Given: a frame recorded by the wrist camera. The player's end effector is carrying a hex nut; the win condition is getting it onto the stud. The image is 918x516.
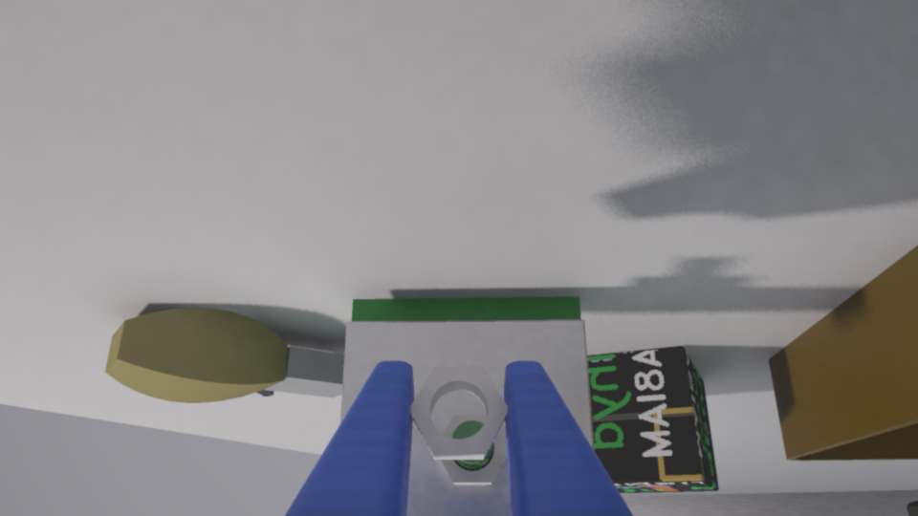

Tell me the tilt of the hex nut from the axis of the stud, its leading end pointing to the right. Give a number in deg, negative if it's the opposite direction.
-2
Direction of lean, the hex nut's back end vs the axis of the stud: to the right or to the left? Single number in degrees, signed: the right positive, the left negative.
2
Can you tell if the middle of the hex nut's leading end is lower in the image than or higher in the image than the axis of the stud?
Higher
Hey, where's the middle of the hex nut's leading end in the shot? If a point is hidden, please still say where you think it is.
(459, 417)
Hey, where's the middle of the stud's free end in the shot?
(471, 441)
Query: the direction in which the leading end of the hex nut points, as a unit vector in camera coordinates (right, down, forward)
[0.00, 0.40, 0.92]
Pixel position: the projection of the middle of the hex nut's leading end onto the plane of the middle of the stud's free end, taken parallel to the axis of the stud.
(462, 434)
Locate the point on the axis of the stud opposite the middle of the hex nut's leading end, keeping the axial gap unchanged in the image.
(469, 426)
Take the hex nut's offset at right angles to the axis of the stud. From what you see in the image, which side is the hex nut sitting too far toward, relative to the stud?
The left
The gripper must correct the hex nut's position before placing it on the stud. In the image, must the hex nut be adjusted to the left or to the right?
To the right
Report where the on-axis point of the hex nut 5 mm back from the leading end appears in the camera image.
(459, 411)
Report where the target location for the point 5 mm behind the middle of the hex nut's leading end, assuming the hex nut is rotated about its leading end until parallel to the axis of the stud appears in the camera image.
(457, 412)
